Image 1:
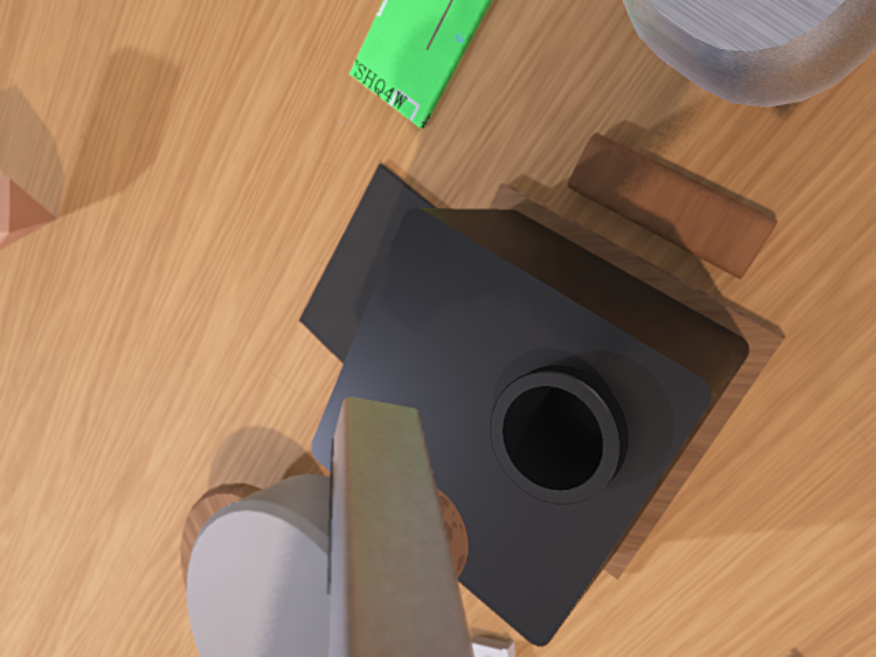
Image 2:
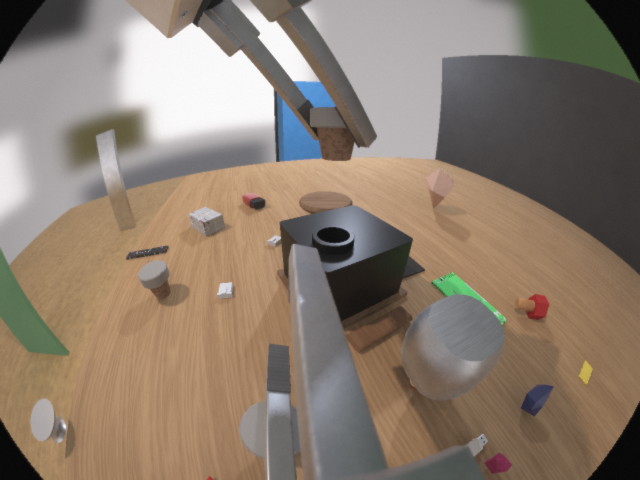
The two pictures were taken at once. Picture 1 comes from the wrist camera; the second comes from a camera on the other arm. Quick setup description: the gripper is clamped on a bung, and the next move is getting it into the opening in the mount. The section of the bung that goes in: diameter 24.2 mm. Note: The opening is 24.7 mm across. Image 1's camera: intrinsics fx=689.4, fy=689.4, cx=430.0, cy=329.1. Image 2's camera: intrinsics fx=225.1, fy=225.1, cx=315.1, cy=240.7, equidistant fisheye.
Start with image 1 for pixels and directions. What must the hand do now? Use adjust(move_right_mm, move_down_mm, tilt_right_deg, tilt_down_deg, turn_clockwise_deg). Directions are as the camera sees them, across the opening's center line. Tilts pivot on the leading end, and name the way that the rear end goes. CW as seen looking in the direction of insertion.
adjust(0.0, 0.0, 0, 0, 0)
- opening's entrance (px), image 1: [550, 438]
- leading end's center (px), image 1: [418, 533]
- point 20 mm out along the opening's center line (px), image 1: [513, 464]
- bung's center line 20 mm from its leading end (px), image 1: [339, 589]
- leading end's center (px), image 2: [336, 158]
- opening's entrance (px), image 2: [333, 234]
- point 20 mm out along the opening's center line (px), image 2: [334, 209]
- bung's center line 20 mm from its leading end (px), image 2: [337, 128]
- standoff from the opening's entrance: 56.4 mm
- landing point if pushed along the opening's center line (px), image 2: [333, 234]
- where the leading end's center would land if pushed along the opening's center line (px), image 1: [550, 438]
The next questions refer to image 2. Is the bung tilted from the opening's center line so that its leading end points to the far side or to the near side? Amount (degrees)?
0.0°
